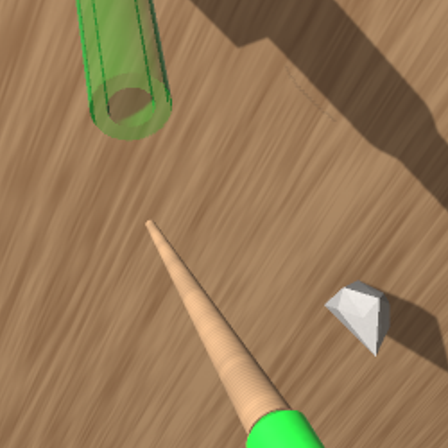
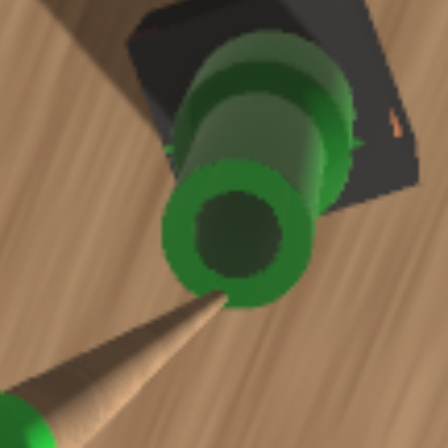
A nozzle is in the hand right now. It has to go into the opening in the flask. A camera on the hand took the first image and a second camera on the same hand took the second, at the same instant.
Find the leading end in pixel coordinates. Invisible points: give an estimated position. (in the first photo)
(149, 223)
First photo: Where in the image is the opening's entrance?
(131, 107)
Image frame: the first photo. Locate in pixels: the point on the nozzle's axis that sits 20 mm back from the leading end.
(221, 341)
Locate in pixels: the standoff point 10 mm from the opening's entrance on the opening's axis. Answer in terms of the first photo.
(139, 161)
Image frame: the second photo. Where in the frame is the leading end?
(218, 297)
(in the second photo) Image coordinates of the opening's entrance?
(236, 234)
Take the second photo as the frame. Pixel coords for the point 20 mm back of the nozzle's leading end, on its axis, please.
(96, 384)
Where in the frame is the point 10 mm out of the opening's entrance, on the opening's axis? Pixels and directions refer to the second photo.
(228, 263)
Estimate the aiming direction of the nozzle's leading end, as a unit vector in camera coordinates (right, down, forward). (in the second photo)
[0.46, -0.08, 0.89]
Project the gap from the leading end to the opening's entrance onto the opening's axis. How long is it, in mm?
20.6 mm
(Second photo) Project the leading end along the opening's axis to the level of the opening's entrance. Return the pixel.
(235, 234)
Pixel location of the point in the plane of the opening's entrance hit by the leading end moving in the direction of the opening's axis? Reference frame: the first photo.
(131, 107)
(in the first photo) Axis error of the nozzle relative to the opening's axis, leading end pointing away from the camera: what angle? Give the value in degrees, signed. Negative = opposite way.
1
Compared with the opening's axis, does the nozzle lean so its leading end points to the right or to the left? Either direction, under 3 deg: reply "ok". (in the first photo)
left
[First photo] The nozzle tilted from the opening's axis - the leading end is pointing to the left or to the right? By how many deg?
16 deg left
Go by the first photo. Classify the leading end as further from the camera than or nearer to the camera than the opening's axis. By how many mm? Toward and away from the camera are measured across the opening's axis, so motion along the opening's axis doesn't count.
0.0 mm
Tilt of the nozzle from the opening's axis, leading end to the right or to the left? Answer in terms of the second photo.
right
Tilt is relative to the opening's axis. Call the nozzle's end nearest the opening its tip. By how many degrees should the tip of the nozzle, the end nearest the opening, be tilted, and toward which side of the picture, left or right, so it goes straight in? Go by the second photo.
16° to the left
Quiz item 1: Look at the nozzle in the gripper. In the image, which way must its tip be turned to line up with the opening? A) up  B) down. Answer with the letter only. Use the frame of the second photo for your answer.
B
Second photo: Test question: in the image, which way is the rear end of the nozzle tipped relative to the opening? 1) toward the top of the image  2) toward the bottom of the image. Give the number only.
2
